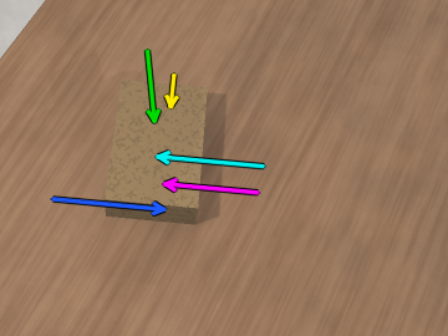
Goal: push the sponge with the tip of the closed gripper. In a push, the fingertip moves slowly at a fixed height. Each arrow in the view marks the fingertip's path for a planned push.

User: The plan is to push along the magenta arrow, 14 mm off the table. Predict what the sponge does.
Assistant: It slides, and turns clockwise by about 15° (seen from above).
